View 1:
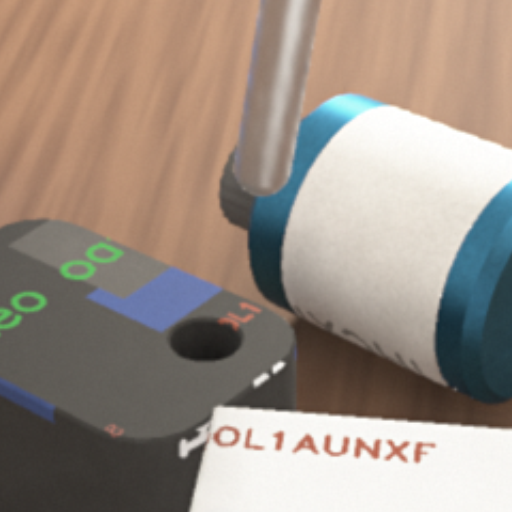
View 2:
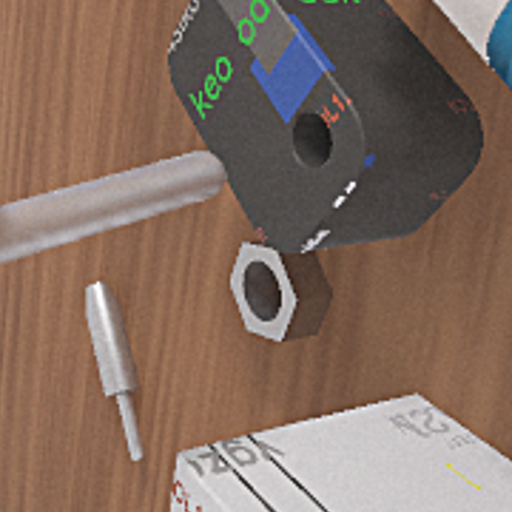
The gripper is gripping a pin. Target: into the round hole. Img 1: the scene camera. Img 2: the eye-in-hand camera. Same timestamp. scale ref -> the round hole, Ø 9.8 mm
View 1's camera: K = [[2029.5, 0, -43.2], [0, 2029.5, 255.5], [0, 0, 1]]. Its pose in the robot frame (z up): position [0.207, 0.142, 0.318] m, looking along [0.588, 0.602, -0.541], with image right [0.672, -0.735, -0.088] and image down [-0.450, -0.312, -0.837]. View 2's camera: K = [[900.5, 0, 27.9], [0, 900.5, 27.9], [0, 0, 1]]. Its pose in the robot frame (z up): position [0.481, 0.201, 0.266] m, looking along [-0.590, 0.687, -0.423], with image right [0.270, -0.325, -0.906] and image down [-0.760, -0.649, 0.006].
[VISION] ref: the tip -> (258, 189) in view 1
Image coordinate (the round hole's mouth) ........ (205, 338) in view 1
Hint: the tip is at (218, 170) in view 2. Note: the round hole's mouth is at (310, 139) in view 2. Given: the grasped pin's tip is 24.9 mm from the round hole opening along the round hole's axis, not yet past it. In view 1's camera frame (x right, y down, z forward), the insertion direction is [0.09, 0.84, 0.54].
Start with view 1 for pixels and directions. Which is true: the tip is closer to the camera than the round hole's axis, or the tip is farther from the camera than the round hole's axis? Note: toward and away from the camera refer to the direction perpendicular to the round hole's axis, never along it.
closer
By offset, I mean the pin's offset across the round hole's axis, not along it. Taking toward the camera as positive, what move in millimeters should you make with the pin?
-2.0 mm
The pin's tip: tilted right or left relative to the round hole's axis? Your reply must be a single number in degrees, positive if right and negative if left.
-8
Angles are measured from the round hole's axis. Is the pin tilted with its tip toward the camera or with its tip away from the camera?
It's tilted 7° with its tip away from the camera.
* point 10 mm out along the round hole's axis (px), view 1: (203, 278)
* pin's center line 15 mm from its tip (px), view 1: (274, 94)
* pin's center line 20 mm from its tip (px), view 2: (116, 200)
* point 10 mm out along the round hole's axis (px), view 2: (264, 143)
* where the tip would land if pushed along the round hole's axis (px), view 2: (340, 159)
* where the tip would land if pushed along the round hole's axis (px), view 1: (259, 346)
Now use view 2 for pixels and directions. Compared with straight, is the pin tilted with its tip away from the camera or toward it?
It's tilted with its tip away from the camera.
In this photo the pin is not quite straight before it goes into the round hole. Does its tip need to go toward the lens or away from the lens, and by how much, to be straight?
Toward the lens, 6°
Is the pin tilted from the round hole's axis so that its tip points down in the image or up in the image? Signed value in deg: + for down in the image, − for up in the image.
-8
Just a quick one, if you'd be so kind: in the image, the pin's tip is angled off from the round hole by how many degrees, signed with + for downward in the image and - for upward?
-8°
